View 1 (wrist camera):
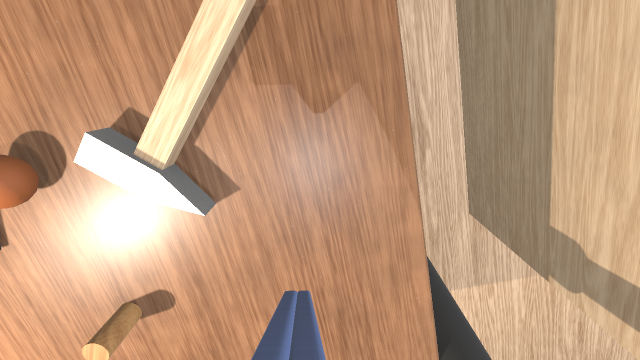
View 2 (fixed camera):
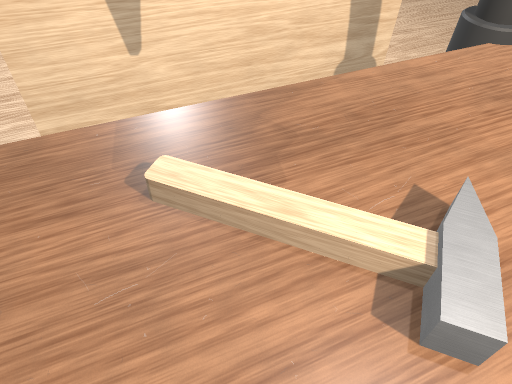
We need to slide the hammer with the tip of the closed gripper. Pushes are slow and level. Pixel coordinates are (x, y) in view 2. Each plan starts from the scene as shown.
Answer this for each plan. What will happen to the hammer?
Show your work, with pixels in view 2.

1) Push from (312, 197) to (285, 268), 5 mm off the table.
Center of mass: (439, 263)
Looking along the push, its line passes 89 mm right of the center of mass.
Pushing on the right turns it counterclockwise.
Answer: It slides, and turns counterclockwise by about 30° (seen from above).

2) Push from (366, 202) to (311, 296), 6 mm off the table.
Center of mass: (439, 263)
Looking along the push, its line passes 57 mm right of the center of mass.
Pushing on the right turns it counterclockwise.
Answer: It slides, and turns counterclockwise by about 45° (seen from above).

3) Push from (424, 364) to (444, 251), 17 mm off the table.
Center of mass: (439, 263)
Looking along the push, its line passes 1 mm right of the center of mass.
That leaves almost no lever to turn it.
Answer: It slides along with almost no turn.

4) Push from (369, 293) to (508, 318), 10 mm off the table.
Center of mass: (439, 263)
Looking along the push, its line passes 27 mm right of the center of mass.
Pushing on the right turns it counterclockwise.
Answer: It slides, and turns counterclockwise by about 45° (seen from above).

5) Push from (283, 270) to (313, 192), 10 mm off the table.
Center of mass: (439, 263)
Looking along the push, its line passes 89 mm left of the center of mass.
Pushing on the left turns it clockwise.
Answer: It slides, and turns clockwise by about 30° (seen from above).
